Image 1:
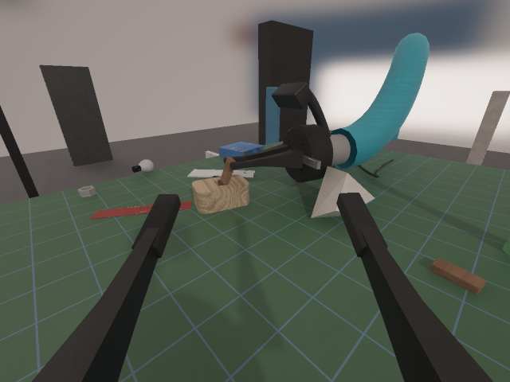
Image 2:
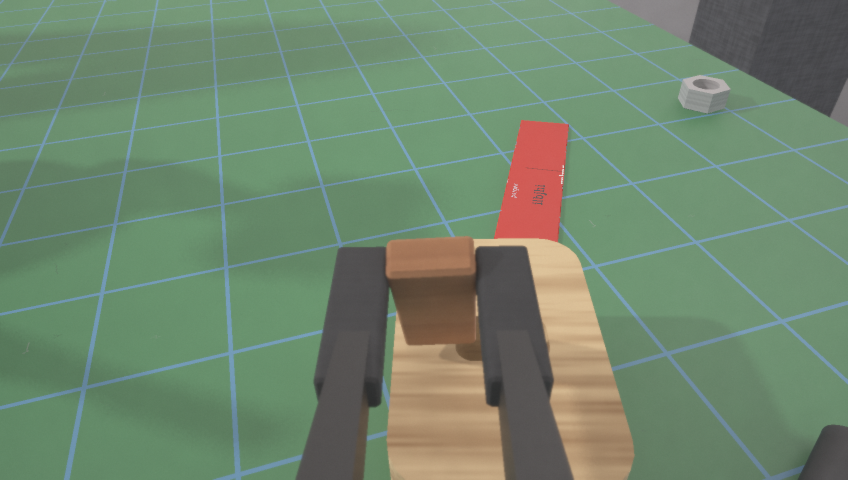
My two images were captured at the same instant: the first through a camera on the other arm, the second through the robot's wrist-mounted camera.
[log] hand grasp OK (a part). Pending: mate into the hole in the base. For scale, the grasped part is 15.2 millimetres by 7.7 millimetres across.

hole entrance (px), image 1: (220, 182)
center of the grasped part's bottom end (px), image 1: (224, 182)
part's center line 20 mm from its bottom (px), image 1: (228, 168)
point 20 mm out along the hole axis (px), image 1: (219, 168)
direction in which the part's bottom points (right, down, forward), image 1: [-0.32, 0.90, 0.29]
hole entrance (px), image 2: (501, 337)
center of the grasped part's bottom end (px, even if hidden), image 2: (440, 329)
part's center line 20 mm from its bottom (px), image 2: (434, 288)
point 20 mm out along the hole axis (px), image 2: (507, 271)
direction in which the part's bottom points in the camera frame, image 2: [0.08, 0.52, 0.85]
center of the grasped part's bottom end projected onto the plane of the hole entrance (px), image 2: (440, 344)
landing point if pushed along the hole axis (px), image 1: (224, 185)
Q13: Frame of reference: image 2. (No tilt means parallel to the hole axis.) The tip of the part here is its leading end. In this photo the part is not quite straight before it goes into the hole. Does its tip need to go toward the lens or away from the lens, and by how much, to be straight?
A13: Toward the lens, 20°
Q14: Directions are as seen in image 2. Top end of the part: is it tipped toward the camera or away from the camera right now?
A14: toward
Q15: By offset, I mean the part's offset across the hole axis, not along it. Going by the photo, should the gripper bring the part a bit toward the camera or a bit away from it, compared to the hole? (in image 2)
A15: A bit away from the camera, 3.0 mm.
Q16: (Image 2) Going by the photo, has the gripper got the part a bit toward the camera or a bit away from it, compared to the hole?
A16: A bit toward the camera, 3.0 mm.
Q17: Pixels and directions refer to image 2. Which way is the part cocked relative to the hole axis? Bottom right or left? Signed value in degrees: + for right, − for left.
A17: 1
